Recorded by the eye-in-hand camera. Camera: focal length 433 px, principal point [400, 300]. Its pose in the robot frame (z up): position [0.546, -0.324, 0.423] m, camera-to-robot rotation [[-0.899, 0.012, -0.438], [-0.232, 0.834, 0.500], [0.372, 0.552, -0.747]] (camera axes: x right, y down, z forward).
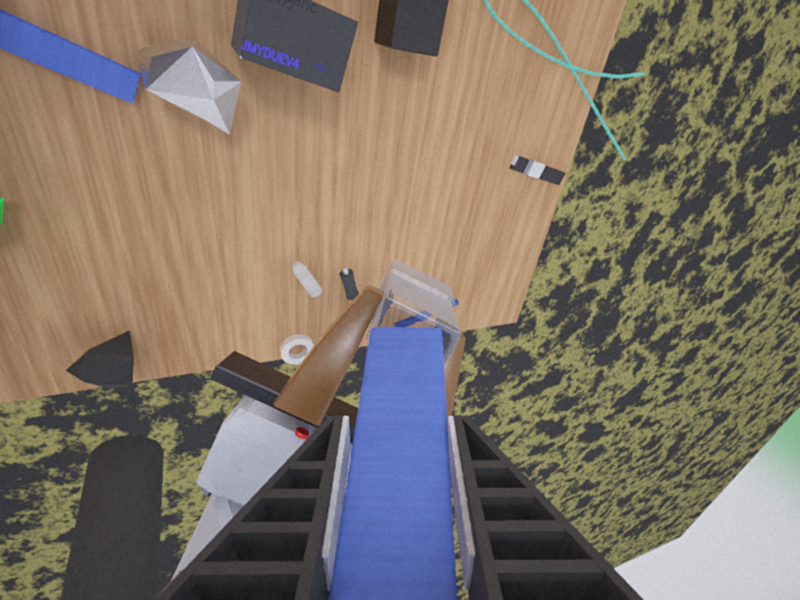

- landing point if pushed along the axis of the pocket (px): [406, 332]

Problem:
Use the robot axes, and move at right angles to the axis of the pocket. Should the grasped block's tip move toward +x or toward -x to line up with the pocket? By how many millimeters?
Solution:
2.0 mm -x

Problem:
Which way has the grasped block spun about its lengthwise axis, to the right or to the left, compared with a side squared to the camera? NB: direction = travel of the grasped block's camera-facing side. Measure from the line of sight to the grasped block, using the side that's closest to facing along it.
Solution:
left
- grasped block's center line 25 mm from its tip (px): [402, 407]
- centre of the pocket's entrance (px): [413, 336]

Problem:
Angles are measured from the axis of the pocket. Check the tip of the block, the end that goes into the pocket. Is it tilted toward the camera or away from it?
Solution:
Toward the camera

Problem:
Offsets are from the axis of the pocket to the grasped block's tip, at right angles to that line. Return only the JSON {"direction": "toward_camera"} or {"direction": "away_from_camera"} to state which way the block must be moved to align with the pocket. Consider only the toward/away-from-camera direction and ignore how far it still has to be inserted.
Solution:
{"direction": "away_from_camera"}

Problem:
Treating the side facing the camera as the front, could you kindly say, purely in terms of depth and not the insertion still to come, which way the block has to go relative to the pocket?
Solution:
Toward the back

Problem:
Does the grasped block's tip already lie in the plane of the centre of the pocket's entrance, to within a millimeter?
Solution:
no
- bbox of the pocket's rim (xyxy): [373, 305, 453, 366]

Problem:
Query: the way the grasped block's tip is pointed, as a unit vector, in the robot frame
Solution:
[-0.40, -0.08, -0.91]
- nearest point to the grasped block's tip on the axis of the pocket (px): [413, 344]
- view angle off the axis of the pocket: 20.6 deg

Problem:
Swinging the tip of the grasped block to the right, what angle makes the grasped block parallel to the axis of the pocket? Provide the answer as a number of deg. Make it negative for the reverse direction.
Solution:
-0.4

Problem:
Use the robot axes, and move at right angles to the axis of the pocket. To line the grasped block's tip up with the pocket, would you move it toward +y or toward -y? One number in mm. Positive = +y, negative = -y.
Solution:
+0.6
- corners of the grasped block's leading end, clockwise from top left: [370, 326], [442, 327], [440, 353], [371, 352]

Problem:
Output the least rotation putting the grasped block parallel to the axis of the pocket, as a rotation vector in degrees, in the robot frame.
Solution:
[17, 4, -8]
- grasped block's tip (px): [406, 340]

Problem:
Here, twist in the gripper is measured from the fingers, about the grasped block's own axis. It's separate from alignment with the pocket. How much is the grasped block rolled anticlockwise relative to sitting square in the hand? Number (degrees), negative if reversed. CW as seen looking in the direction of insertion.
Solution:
+0.9

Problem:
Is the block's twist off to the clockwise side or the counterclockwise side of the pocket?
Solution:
counterclockwise
